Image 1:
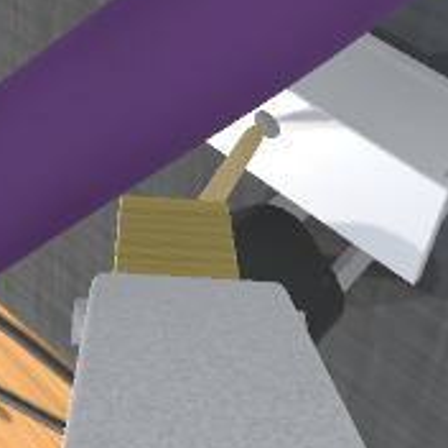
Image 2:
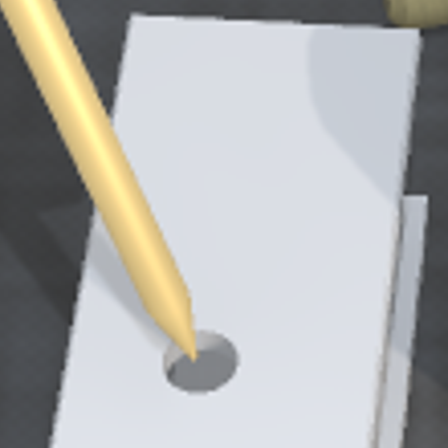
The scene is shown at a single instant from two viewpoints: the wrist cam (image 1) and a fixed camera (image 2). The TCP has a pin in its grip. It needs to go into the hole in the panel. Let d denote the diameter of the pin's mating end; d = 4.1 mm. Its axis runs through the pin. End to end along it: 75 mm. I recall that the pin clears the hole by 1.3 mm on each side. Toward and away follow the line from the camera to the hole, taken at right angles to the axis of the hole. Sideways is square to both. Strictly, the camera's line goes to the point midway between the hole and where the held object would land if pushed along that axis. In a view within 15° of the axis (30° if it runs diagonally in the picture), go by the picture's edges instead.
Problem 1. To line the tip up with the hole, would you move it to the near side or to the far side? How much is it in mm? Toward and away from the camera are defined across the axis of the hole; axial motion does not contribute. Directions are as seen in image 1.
0.0 mm
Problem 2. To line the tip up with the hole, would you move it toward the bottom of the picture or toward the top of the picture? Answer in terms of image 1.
down
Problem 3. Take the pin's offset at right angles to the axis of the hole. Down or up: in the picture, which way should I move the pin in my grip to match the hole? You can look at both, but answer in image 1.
down
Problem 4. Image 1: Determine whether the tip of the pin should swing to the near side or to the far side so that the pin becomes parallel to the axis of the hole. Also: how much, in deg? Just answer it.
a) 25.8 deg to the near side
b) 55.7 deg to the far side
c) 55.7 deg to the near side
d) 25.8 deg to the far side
a
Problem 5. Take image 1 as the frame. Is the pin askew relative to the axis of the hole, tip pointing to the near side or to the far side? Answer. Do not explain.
far side
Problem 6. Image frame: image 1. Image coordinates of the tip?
(260, 125)
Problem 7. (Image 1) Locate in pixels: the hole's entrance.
(266, 124)
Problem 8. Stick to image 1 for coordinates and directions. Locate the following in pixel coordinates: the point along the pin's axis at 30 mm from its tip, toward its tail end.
(222, 183)
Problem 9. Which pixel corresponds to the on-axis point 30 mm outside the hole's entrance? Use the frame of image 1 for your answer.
(174, 200)
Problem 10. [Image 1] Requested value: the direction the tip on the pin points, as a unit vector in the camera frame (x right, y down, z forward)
[0.31, -0.21, 0.93]
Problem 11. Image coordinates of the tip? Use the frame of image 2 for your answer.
(194, 358)
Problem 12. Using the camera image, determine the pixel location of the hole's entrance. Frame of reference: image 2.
(200, 361)
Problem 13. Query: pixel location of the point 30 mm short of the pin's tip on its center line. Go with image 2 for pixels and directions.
(59, 72)
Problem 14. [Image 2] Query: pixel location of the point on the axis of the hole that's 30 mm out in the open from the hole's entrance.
(167, 145)
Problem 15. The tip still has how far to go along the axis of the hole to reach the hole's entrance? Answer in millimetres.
1.4 mm
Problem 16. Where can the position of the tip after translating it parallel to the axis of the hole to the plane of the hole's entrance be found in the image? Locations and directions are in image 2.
(195, 367)
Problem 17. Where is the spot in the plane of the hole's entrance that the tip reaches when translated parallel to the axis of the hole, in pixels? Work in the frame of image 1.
(264, 121)
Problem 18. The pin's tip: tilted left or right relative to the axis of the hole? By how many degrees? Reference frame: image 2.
right, 14.2 deg
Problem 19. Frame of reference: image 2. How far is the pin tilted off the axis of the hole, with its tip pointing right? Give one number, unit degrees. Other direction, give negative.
+14.2
